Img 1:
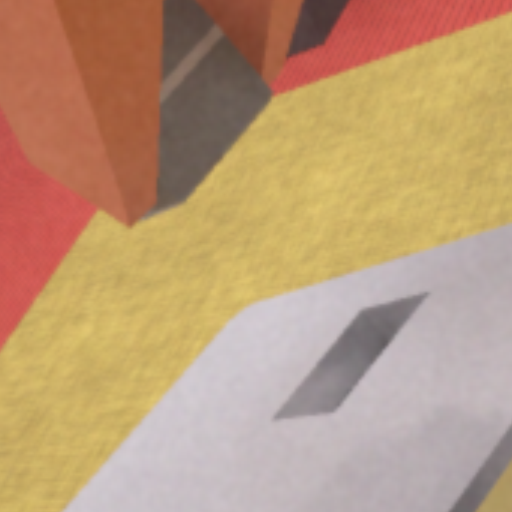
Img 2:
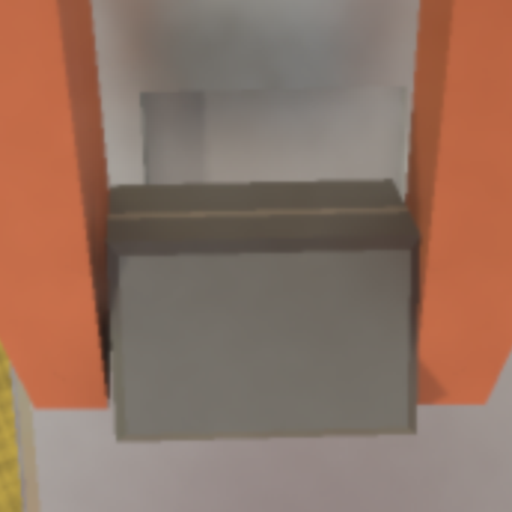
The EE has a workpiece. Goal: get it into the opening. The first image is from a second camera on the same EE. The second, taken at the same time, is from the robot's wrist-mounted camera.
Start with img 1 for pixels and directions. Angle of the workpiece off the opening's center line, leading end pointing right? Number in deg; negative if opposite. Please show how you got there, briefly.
Leading end at (205, 162)
10 mm back along its center line: (156, 107)
If it were straight, that would be at (157, 106)
The difference has a component of 1.6 px left
At about 7.51 px/mm, that's 1.6 / 7.51 = 0.2 mm
Its tail end leans asin(0.2 / 10) = 1° that way, so its leading end points right
Answer: 1

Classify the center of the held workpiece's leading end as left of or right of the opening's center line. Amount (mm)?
right, 2.6 mm
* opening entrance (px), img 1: (349, 357)
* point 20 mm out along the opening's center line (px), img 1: (261, 255)
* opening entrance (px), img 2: (274, 183)
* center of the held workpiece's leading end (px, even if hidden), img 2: (252, 272)
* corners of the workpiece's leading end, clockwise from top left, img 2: (120, 193), (380, 188), (377, 348), (128, 354)
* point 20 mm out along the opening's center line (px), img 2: (277, 240)
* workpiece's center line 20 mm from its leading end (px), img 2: (265, 340)
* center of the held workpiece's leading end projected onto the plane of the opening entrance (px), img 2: (251, 166)
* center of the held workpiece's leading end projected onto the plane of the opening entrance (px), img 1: (363, 345)

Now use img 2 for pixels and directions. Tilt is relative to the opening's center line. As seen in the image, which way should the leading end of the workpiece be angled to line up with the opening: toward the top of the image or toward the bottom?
top

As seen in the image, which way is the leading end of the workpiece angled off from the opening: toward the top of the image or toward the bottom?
bottom
